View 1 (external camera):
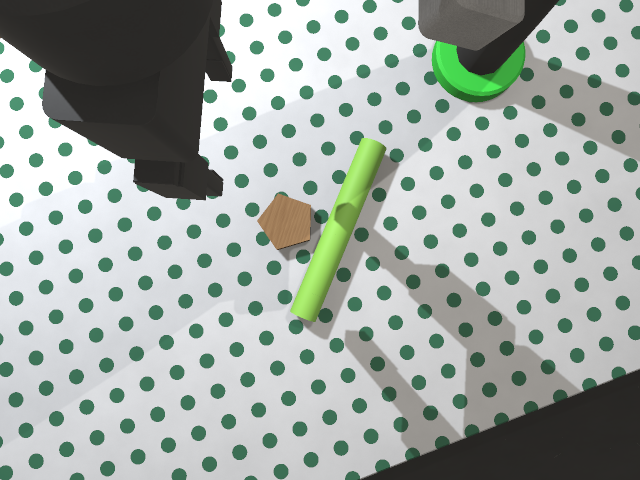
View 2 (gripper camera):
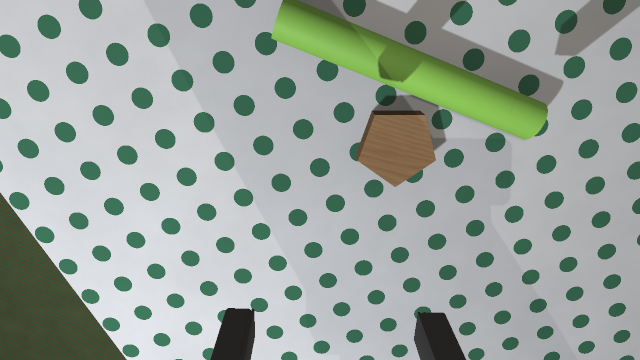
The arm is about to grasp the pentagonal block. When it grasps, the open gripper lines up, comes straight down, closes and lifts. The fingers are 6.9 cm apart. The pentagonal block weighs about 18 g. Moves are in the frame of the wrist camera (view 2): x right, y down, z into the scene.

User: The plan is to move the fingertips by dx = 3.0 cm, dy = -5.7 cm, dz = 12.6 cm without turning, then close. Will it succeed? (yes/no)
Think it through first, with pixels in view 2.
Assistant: Open fingertips: (323, 184) and (415, 187)
Their height above the table: 0.7 cm
Way in: clear.
The fingers overlap it by 0.8 cm from their tips.
They only catch its edge, so the first finger pushes it aside.
Answer: no

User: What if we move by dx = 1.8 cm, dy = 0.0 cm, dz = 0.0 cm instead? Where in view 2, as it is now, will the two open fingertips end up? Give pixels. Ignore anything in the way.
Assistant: (296, 322) and (457, 325)

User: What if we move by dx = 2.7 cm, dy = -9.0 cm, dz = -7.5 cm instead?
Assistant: (316, 58) and (599, 69)
